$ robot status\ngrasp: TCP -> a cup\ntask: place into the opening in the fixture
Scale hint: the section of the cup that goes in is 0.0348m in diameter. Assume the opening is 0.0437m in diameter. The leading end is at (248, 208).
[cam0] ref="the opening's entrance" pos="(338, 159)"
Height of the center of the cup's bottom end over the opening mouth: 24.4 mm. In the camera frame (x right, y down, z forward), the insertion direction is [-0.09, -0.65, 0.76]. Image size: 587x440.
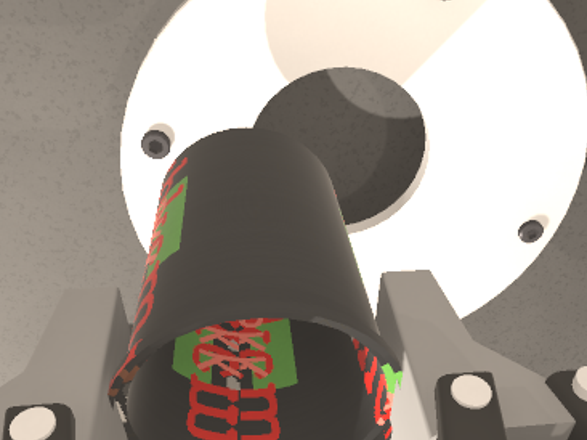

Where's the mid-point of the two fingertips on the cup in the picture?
(256, 329)
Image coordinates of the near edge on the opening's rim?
(331, 67)
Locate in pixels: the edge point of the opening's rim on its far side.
(344, 234)
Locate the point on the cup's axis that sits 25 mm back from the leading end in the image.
(253, 289)
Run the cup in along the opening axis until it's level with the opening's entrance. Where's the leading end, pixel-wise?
(248, 151)
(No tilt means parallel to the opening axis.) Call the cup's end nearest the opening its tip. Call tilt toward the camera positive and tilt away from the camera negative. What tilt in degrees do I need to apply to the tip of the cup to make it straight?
-2°
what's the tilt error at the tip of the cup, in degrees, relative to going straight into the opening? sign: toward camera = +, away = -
+2°
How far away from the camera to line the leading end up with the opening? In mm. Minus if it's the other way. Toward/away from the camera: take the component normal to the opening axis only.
5.1
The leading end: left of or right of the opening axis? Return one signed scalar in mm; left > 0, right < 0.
20.9
